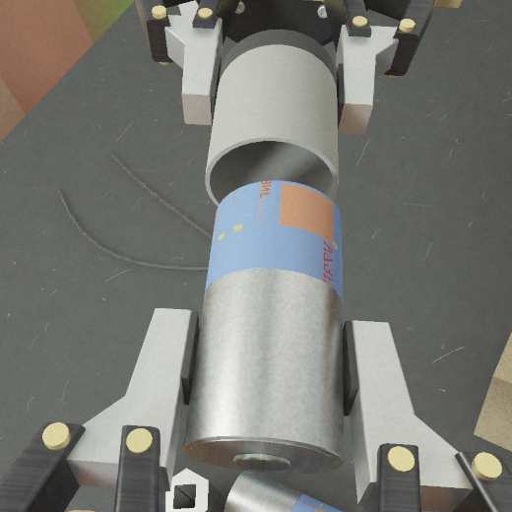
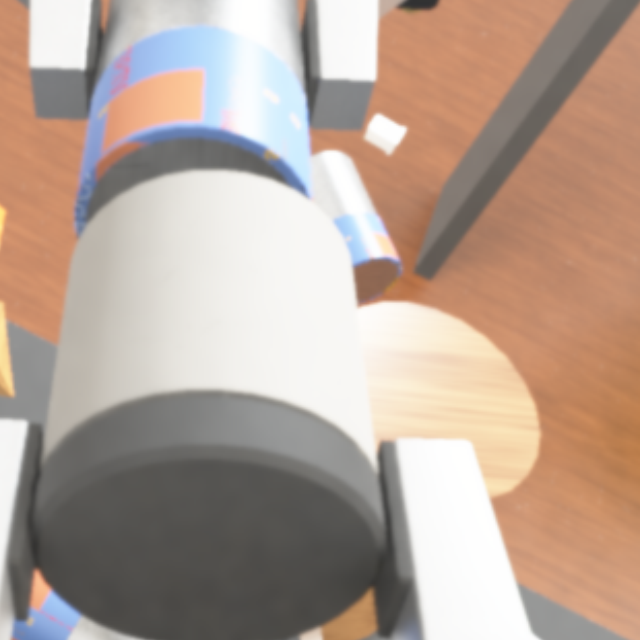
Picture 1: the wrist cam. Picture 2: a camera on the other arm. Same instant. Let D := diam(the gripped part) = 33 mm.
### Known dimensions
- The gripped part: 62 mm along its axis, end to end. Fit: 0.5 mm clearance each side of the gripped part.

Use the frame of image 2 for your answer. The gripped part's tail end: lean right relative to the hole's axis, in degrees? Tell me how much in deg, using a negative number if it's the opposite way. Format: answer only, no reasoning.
1

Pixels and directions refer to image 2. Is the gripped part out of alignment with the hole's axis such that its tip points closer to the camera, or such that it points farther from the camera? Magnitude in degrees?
Farther, 1°
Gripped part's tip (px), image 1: (277, 222)
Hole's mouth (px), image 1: (270, 186)
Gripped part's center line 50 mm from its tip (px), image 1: (265, 406)
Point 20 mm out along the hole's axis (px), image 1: (267, 247)
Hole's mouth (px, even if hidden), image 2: (210, 286)
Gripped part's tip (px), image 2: (193, 228)
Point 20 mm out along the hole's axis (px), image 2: (211, 192)
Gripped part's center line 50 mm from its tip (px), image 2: (202, 39)
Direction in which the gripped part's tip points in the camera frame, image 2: [-0.05, 0.73, -0.68]
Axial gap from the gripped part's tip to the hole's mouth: 12 mm
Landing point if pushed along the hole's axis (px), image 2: (191, 285)
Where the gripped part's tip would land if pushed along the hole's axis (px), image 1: (279, 187)

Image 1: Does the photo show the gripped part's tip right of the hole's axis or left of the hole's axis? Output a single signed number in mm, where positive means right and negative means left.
2

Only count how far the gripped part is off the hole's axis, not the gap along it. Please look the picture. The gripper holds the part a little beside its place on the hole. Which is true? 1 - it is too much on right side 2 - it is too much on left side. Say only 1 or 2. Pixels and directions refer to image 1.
1
